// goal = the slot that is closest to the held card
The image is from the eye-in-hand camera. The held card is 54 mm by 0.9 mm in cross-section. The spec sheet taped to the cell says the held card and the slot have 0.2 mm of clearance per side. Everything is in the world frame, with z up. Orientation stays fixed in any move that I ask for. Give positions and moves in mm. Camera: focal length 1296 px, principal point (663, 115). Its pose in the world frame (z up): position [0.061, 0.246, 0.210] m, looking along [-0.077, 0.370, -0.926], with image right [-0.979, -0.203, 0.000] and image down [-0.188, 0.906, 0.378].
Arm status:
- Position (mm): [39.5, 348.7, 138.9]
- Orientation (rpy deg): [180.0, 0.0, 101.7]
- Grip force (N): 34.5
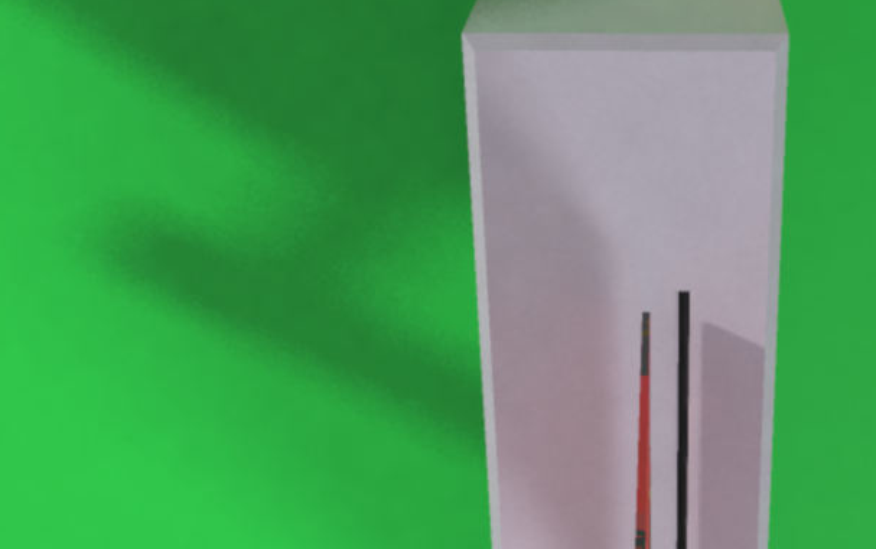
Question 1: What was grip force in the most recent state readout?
34.5 N
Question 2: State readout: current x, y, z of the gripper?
[39.5, 348.7, 138.9]
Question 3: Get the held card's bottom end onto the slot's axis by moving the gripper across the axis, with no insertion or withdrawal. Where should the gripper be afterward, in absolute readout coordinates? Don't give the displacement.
[35.2, 347.7, 138.9]
